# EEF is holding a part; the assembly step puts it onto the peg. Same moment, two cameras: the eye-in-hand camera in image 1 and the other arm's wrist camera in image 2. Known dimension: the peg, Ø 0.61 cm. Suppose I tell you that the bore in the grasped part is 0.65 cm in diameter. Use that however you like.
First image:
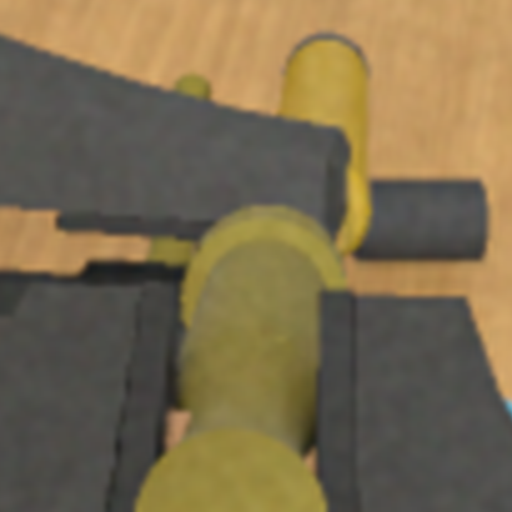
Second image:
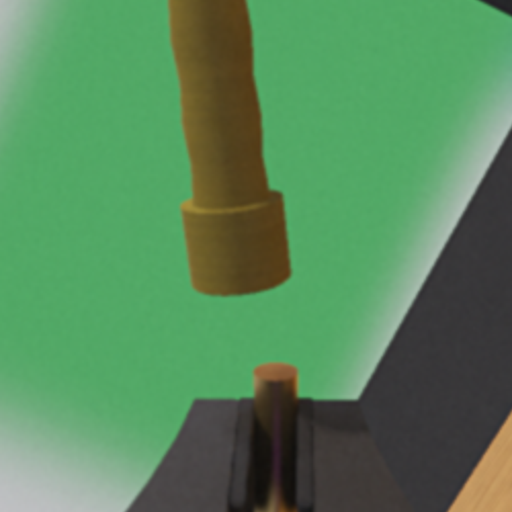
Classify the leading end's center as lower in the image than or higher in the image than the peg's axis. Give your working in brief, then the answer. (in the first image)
Leading end at (267, 283), peg at (306, 294)
Gap along the axis ≈ 13.9 mm
Pushed straight on, it lands at (273, 246)
Its miss has a component of 48.4 px toward the top of the picture
Scale that way ≈ 11.16 px/mm
Offset = 48.4 / 11.16 = 4.3 mm
Answer: Higher

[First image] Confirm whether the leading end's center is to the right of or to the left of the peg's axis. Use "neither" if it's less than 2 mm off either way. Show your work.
Leading end at (267, 283), peg at (306, 294)
Gap along the axis ≈ 13.9 mm
Pushed straight on, it lands at (273, 246)
Its miss has a component of 32.5 px left
Scale that way ≈ 11.39 px/mm
Offset = 32.5 / 11.39 = 2.9 mm
Answer: Left

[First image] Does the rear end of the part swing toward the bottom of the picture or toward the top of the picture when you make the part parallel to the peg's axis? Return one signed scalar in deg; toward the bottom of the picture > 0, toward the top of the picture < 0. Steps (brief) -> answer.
Leading end at (267, 283)
50 mm back along its center line: (251, 390)
If it were straight, that would be at (236, 474)
The difference has a component of 82.2 px toward the top of the picture
At about 15.85 px/mm, that's 82.2 / 15.85 = 5.2 mm
Its rear end leans asin(5.2 / 50) = 6° that way, so its leading end points toward the bottom of the picture
Answer: 6

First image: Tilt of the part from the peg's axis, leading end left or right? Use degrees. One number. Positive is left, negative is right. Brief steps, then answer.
Leading end at (267, 283)
50 mm back along its center line: (251, 390)
If it were straight, that would be at (236, 474)
The difference has a component of 14.9 px right
At about 16.29 px/mm, that's 14.9 / 16.29 = 0.9 mm
Its rear end leans asin(0.9 / 50) = 1° that way, so its leading end points left
Answer: 1
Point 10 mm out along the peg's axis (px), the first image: (303, 323)
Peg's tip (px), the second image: (275, 371)
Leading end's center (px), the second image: (242, 280)
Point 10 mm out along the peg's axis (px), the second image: (275, 301)
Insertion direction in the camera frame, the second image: [-0.01, 0.95, 0.32]
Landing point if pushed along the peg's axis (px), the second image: (243, 380)

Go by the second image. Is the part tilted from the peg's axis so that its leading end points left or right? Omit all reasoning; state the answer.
Right

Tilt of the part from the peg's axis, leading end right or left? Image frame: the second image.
Right

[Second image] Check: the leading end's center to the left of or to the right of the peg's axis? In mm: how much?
Left, 4.3 mm
